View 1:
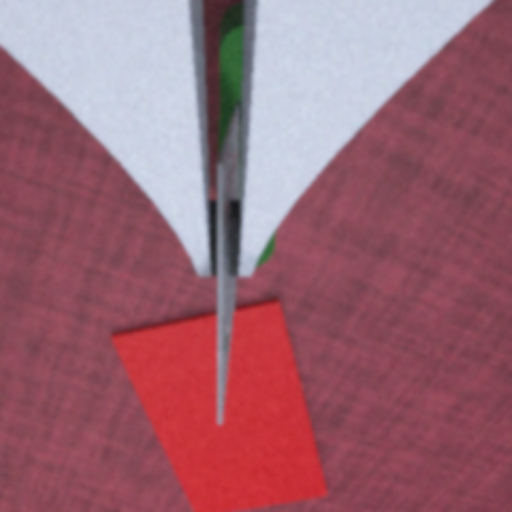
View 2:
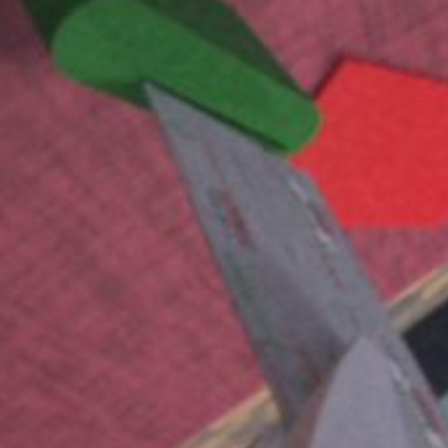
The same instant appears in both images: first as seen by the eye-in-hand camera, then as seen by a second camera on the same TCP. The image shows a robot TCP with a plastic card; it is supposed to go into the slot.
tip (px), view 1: (237, 190)
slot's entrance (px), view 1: (237, 182)
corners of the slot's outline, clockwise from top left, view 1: (236, 104), (240, 104), (237, 253), (233, 253)
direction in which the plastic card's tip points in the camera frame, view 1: [0.07, -0.44, 0.90]
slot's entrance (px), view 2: (221, 117)
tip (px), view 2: (233, 132)
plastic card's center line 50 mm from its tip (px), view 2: (322, 309)
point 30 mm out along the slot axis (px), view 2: (291, 212)
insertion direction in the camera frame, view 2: [-0.56, -0.75, 0.36]
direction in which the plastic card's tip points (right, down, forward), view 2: [-0.42, -0.75, 0.51]
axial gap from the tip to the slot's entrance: 5.3 mm
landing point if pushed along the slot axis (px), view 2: (222, 117)
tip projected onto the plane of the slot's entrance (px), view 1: (237, 183)
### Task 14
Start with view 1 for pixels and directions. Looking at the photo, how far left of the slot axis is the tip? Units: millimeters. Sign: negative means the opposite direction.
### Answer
0.0
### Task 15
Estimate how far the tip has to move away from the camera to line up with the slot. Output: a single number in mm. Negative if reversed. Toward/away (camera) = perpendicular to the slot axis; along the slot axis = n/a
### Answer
-0.1
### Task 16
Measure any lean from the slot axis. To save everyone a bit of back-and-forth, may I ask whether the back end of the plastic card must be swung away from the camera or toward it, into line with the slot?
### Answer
Away
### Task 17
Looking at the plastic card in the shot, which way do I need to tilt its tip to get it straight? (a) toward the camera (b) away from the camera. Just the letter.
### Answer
a
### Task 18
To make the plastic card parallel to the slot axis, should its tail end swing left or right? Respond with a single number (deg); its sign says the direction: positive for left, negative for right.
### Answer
-3
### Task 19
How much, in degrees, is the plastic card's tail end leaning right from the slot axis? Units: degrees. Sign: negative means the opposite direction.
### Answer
-3
